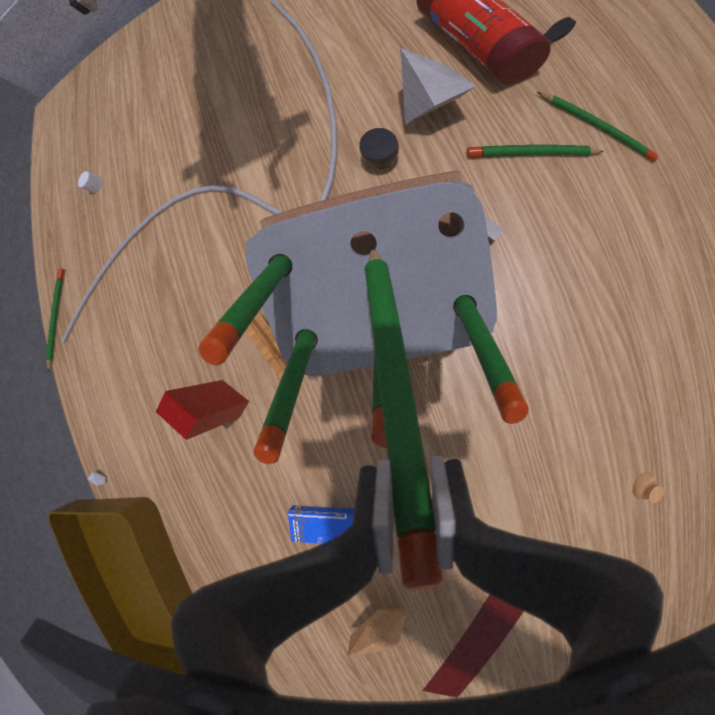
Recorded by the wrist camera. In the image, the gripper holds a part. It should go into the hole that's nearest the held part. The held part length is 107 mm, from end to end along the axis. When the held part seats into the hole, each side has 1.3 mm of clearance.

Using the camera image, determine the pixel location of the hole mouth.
(363, 244)

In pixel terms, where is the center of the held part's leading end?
(372, 247)

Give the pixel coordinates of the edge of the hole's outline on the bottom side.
(363, 256)

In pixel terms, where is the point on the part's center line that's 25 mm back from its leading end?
(380, 291)

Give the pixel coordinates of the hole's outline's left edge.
(350, 243)

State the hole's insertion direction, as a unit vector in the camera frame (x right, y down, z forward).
[0.05, -0.52, 0.85]

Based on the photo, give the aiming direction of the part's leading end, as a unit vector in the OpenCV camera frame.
[-0.07, -0.76, 0.64]

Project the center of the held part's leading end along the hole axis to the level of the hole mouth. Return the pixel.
(373, 239)

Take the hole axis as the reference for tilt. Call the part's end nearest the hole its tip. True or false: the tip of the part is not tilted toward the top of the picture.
False

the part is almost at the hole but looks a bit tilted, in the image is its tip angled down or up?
its tip is angled up.

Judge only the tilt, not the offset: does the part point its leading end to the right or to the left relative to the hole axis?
left

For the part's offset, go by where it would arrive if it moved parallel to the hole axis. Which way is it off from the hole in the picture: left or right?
Right

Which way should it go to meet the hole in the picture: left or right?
Left

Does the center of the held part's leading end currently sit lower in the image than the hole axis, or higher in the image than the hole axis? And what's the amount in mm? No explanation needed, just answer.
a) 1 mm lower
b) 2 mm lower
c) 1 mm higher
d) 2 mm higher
d

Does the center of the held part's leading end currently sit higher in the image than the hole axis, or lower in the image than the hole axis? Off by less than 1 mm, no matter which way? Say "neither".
higher
